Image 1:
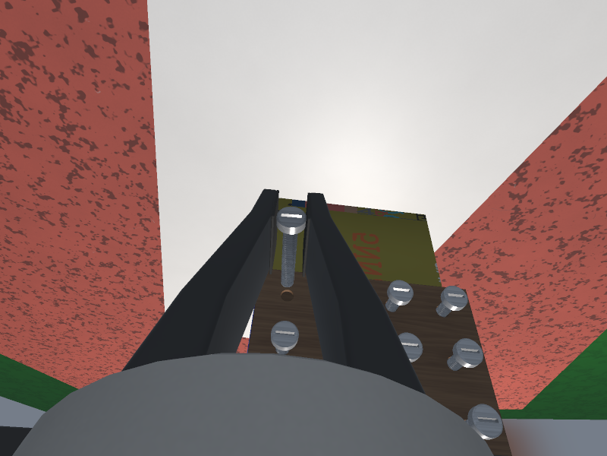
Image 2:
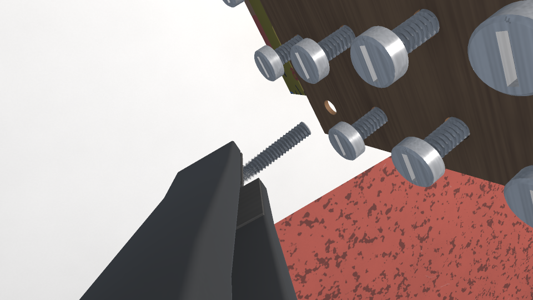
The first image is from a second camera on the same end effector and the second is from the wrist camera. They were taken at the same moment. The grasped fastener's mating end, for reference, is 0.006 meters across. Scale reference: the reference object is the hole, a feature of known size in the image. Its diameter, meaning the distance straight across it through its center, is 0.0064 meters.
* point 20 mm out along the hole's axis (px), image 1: (290, 273)
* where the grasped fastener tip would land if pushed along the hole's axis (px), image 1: (285, 295)
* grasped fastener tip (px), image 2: (306, 127)
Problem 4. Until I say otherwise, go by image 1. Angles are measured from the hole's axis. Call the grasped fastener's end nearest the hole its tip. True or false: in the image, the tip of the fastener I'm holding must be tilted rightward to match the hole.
False
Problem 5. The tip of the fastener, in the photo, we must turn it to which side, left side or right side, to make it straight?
left
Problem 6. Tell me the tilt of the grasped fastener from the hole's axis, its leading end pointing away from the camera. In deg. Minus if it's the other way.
-4
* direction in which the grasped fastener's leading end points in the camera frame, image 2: [0.79, -0.59, 0.14]
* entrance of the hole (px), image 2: (330, 107)
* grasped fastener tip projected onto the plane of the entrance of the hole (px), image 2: (331, 109)
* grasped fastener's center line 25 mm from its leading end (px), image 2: (251, 168)
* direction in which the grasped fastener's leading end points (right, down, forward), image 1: [-0.07, 0.69, 0.72]
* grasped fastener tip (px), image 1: (287, 282)
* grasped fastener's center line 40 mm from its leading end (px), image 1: (291, 221)
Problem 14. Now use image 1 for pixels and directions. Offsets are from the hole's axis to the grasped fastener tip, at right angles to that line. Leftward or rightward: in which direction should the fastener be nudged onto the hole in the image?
Rightward
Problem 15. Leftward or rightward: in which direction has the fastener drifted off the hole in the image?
Leftward
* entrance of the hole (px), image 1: (287, 295)
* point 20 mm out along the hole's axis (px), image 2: (288, 138)
